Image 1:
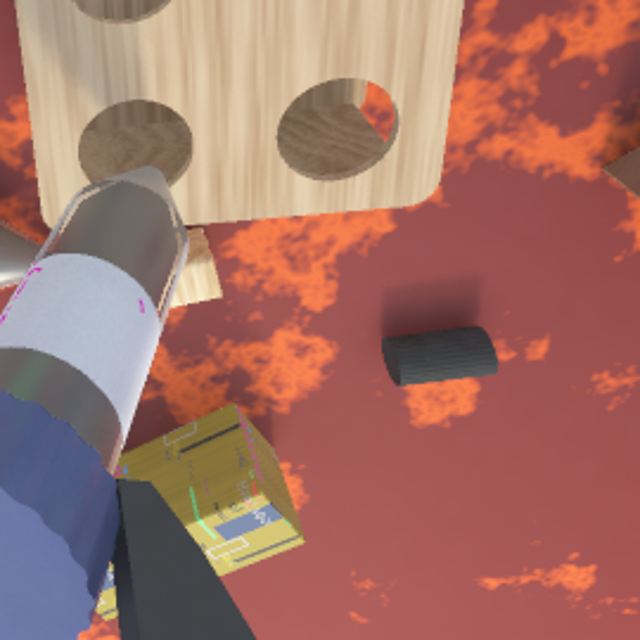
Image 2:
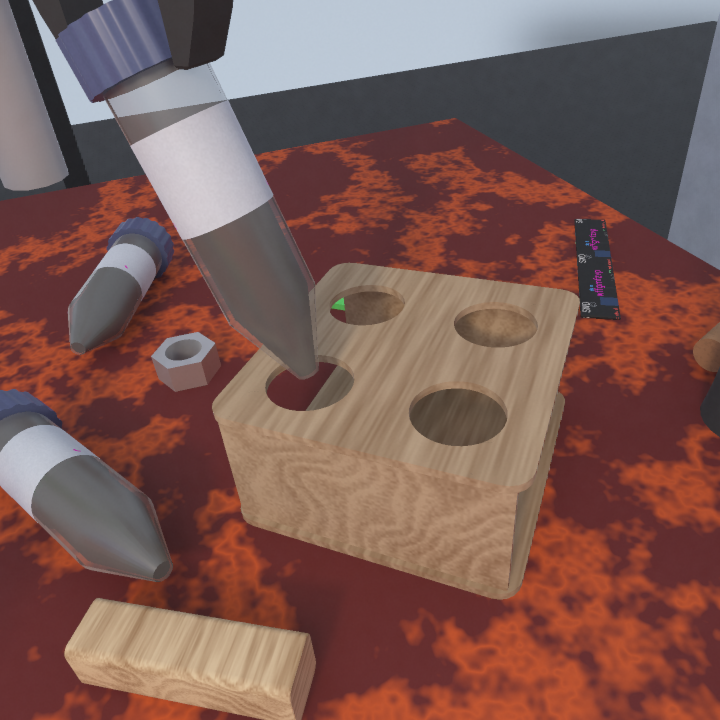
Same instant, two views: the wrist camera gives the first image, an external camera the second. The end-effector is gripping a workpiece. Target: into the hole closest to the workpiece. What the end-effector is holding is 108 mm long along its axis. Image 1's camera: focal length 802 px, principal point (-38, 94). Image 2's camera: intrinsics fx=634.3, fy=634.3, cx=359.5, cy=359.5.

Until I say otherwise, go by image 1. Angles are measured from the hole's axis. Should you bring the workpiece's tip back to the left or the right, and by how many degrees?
The left, 21°
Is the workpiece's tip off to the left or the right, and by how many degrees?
The right, 21°
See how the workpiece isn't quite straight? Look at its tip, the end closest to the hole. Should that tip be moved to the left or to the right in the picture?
Left
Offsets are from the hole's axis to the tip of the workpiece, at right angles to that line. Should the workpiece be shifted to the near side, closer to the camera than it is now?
Yes
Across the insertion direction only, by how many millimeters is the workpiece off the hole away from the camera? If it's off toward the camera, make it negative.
+4.6 mm
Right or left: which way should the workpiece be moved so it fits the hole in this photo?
left
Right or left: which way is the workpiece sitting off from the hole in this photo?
right
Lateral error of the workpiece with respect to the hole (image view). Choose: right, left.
Right
